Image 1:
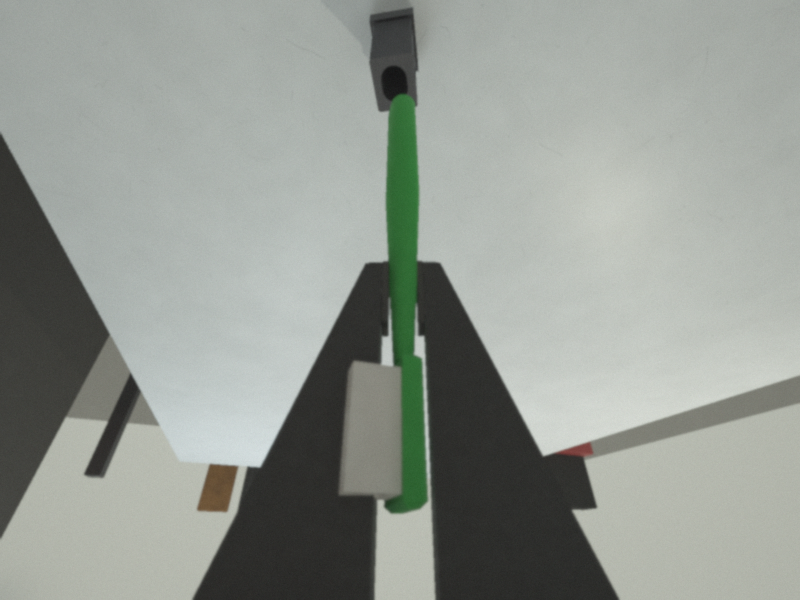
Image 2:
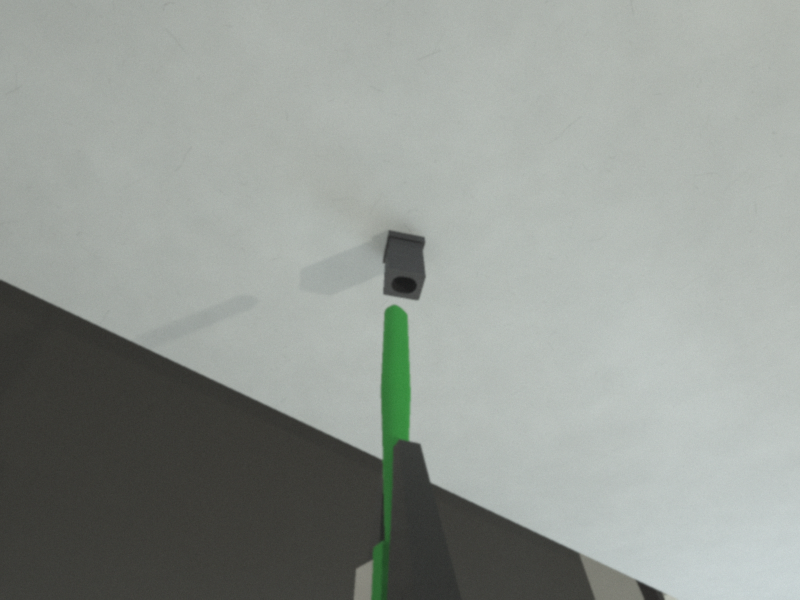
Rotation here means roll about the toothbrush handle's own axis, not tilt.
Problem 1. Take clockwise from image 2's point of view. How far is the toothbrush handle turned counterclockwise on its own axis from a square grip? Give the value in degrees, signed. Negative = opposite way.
-19

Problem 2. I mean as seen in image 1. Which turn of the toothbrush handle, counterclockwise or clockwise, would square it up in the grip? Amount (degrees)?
counterclockwise, 19°

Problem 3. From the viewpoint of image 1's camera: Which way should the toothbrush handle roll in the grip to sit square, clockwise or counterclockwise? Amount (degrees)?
counterclockwise, 19°

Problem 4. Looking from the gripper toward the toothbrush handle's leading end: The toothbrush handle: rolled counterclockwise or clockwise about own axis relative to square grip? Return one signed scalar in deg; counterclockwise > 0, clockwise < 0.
-19
